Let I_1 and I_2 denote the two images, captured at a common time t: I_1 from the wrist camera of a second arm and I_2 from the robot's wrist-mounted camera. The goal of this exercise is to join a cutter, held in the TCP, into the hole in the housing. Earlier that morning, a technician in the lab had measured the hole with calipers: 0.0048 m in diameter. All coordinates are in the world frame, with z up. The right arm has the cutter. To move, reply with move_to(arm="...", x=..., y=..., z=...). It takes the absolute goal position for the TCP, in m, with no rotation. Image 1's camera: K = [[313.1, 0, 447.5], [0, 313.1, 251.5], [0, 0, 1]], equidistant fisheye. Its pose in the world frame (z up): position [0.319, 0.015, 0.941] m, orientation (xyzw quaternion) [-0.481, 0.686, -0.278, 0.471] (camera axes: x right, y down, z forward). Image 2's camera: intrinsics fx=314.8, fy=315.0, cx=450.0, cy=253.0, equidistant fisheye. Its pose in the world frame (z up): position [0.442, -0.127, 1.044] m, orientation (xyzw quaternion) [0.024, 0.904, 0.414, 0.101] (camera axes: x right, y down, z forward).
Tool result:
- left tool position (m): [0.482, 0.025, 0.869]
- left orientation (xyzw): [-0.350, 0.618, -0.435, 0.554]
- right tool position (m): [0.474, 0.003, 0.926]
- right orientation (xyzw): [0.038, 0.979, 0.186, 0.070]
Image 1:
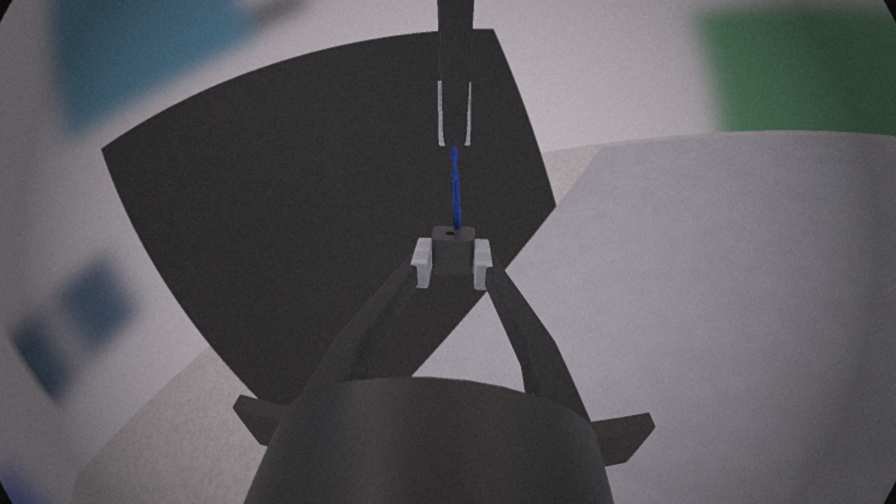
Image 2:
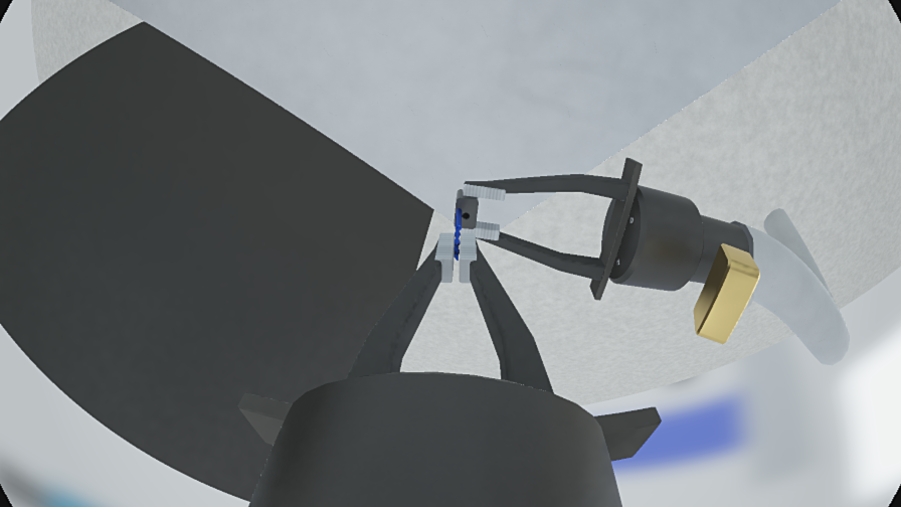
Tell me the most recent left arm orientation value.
[-0.350, 0.618, -0.435, 0.554]
